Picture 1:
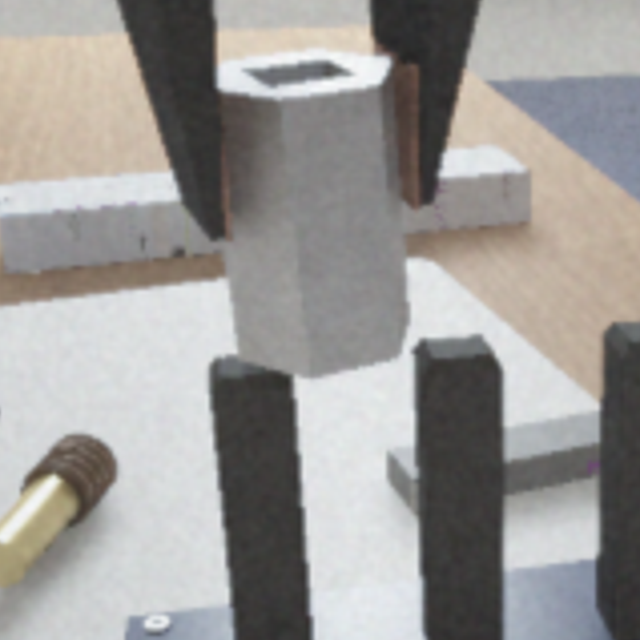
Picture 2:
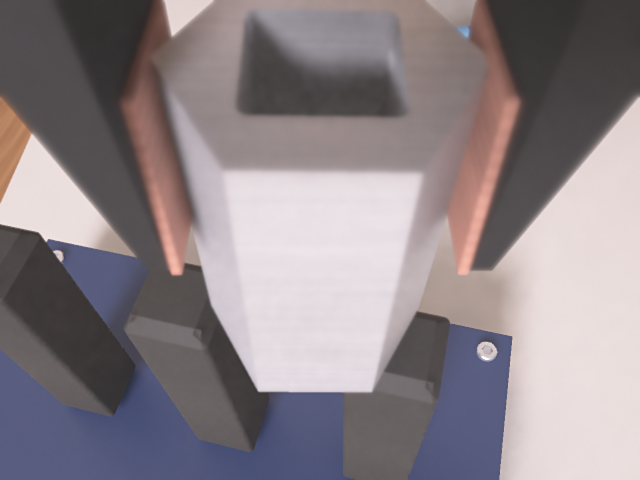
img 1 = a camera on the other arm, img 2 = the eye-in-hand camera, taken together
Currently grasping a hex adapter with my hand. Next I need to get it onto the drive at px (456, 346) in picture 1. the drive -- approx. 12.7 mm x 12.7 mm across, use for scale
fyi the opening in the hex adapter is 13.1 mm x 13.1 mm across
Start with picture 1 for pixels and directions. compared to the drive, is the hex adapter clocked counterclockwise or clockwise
counterclockwise
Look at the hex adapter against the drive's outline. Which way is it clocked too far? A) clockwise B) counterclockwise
B
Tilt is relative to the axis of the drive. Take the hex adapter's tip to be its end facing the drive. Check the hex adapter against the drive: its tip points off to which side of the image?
Right
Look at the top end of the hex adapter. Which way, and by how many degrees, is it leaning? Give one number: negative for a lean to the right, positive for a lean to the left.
+2°
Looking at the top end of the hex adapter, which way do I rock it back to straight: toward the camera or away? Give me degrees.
Away from the camera, 3°
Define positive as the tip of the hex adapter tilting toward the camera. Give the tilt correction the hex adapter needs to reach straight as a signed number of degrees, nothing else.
3
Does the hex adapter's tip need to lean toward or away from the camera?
It needs to lean toward the camera.
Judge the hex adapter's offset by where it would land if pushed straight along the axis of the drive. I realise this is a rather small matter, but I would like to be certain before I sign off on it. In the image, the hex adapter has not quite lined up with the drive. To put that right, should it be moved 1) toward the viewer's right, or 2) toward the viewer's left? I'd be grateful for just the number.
1
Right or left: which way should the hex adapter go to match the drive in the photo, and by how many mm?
Right, 19.7 mm
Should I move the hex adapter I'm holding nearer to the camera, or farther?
I should move it farther.
